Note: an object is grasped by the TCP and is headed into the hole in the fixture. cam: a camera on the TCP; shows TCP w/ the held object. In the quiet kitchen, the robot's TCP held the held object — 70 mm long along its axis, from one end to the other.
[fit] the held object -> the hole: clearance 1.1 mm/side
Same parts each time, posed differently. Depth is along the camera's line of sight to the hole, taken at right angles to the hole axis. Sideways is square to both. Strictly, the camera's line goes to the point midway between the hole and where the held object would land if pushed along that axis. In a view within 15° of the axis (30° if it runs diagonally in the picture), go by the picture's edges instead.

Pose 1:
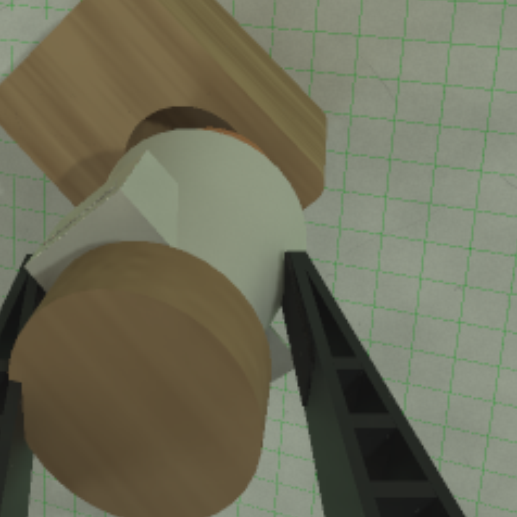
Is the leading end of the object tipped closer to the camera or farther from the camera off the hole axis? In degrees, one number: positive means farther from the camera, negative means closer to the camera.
0

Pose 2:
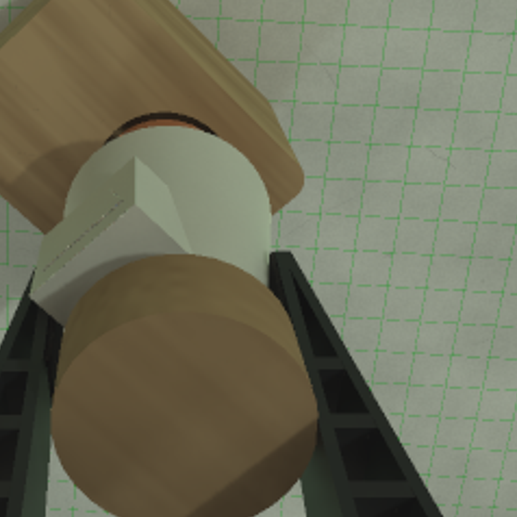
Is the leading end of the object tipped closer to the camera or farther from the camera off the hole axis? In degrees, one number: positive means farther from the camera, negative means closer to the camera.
0

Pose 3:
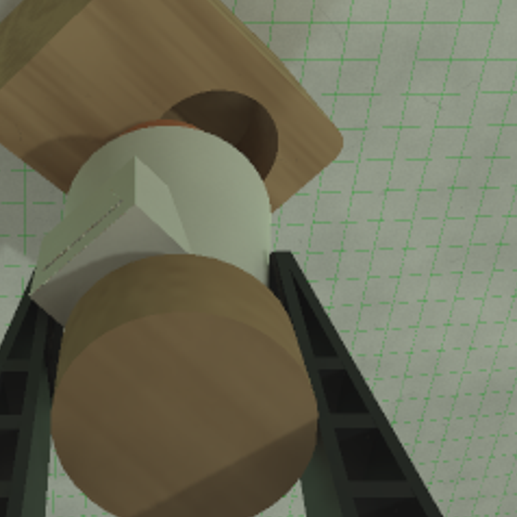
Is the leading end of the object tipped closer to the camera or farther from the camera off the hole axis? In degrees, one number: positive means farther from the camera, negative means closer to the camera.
+9

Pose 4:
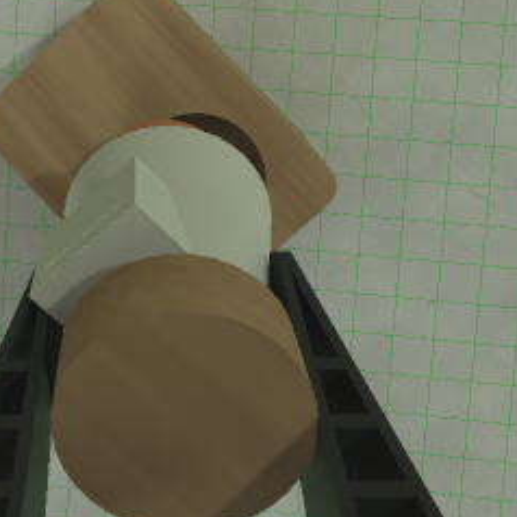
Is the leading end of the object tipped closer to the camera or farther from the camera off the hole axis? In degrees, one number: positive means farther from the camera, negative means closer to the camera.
-11
